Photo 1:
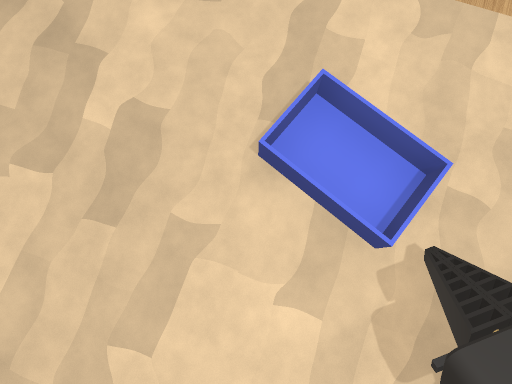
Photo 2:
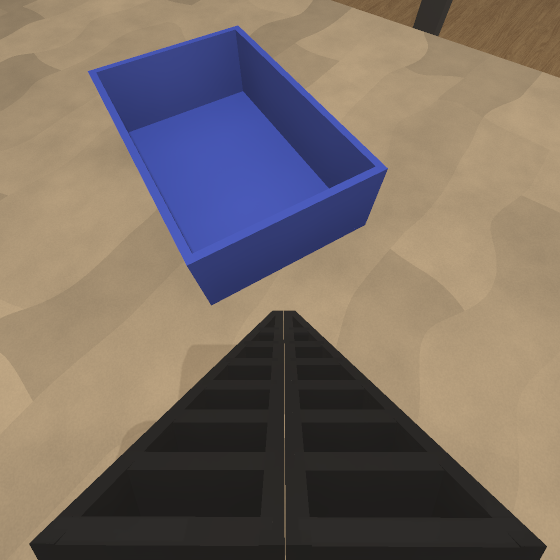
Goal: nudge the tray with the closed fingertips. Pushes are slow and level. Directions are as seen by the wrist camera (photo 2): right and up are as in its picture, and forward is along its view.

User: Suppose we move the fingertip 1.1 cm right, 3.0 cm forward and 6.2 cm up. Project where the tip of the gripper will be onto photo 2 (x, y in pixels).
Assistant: (304, 198)

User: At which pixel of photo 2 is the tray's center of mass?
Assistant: (228, 156)

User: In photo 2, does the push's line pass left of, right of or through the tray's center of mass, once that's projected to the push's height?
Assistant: Right of it

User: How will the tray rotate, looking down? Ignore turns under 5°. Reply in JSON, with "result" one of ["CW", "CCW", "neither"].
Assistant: {"result": "CCW"}
